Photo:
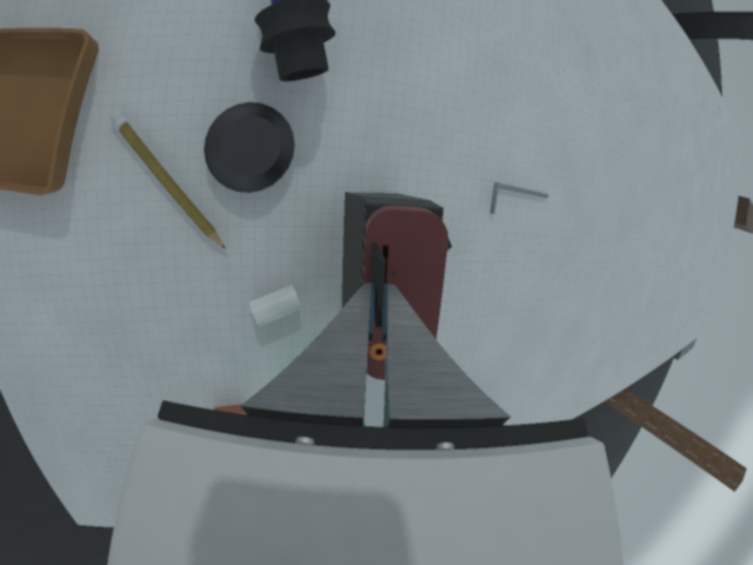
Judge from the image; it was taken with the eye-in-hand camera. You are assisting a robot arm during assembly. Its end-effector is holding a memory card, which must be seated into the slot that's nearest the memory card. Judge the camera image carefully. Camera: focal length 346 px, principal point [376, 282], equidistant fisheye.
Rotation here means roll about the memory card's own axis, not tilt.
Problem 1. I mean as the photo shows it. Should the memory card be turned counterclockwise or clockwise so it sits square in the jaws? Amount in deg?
0 deg
